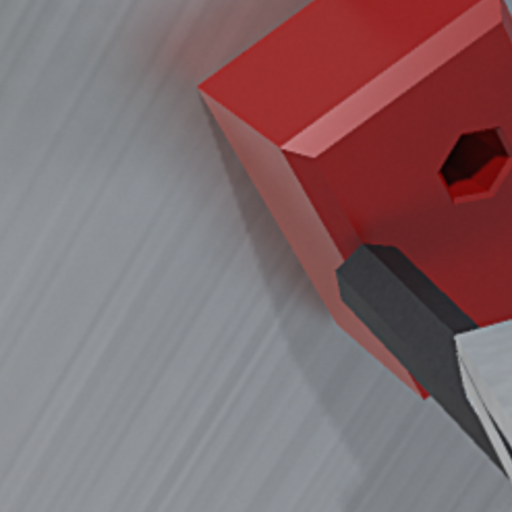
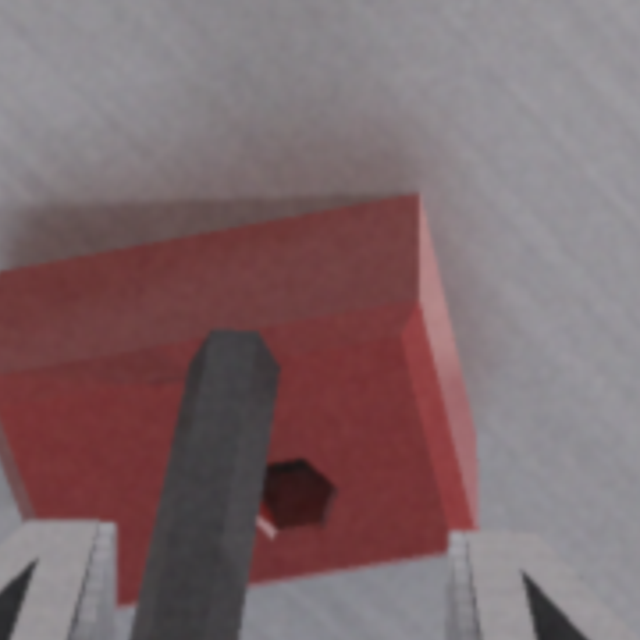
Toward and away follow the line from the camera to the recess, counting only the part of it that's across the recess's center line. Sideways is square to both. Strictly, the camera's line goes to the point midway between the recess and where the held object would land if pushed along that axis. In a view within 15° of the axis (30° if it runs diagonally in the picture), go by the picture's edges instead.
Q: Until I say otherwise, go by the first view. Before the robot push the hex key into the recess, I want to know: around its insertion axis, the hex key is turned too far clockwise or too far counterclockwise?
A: Too far clockwise
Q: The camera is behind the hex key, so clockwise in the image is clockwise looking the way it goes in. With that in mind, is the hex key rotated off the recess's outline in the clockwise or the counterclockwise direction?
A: It's rotated off in the clockwise direction.
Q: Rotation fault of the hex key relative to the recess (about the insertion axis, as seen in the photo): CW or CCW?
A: CW
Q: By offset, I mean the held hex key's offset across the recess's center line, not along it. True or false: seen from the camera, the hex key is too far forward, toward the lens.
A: True
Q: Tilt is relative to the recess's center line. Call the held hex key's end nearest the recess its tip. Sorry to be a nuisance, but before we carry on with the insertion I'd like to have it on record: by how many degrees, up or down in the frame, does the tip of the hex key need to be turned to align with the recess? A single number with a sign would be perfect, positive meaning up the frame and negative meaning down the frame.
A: -4.6°
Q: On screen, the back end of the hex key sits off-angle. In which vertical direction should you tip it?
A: Up
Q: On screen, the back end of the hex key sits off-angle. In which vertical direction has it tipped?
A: Down
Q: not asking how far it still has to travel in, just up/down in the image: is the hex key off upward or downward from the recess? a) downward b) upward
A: a
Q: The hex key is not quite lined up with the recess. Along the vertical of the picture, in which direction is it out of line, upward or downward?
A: Downward
